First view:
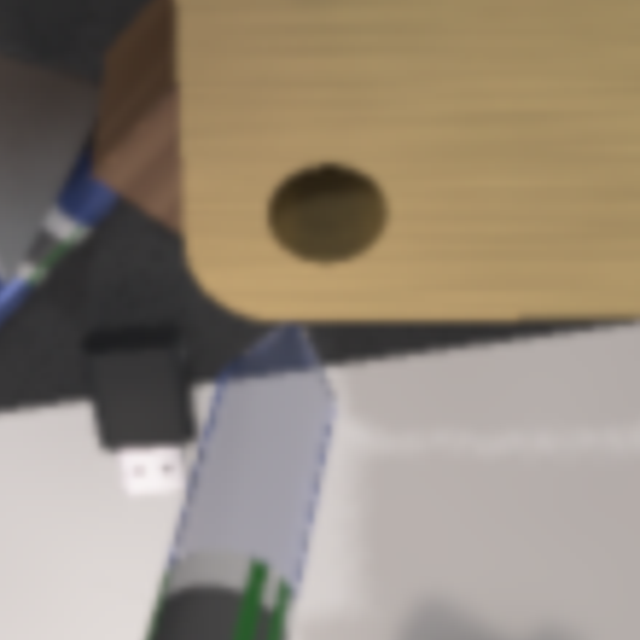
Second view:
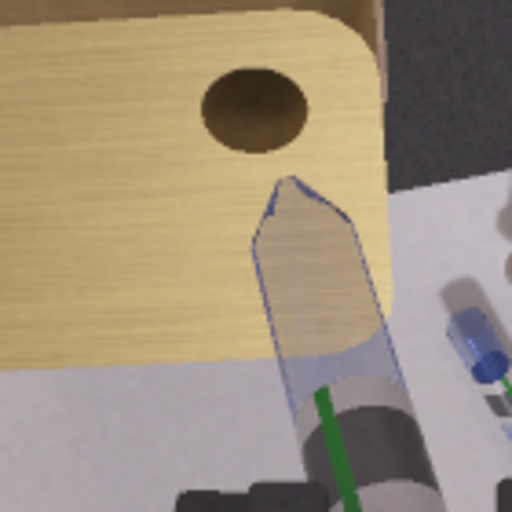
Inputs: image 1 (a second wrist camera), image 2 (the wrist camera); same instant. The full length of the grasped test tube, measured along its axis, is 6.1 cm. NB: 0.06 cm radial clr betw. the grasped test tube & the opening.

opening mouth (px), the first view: (327, 214)
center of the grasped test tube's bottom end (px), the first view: (291, 334)
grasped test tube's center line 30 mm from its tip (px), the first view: (228, 595)
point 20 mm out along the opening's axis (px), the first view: (337, 355)
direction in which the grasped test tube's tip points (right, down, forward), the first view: [0.17, -0.54, 0.82]
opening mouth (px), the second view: (254, 111)
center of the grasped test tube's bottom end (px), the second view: (288, 185)
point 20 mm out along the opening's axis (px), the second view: (250, 240)
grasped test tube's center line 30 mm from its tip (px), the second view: (352, 414)
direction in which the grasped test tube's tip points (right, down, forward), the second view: [-0.25, -0.53, 0.81]
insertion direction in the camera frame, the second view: [-0.09, -0.55, 0.83]
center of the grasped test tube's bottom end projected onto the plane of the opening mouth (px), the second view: (288, 93)
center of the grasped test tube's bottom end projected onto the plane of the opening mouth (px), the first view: (287, 233)

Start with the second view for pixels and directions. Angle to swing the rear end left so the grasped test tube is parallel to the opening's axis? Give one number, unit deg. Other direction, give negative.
10

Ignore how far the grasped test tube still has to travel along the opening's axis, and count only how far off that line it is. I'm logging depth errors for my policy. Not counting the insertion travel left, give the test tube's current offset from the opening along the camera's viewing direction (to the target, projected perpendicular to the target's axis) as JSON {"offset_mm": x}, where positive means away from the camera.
{"offset_mm": -2.3}

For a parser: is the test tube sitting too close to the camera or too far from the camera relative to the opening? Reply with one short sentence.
It is too close to the camera.
